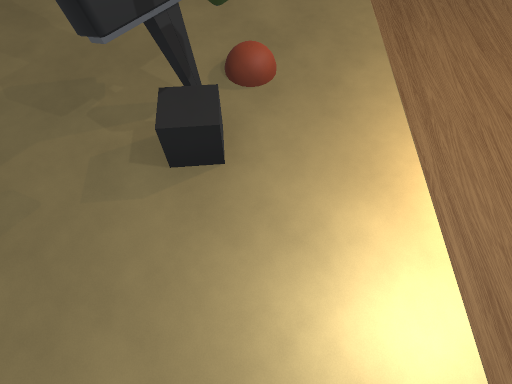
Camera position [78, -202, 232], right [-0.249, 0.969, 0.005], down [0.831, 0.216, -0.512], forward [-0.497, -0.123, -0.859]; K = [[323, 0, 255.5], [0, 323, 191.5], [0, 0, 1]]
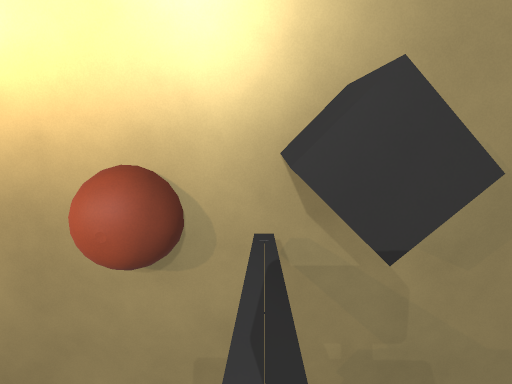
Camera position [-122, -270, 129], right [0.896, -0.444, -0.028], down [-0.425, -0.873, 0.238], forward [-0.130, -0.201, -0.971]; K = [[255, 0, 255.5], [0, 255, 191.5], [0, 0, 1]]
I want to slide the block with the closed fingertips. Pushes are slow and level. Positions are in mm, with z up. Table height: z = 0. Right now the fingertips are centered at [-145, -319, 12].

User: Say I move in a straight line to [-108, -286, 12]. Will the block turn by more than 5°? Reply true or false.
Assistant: true
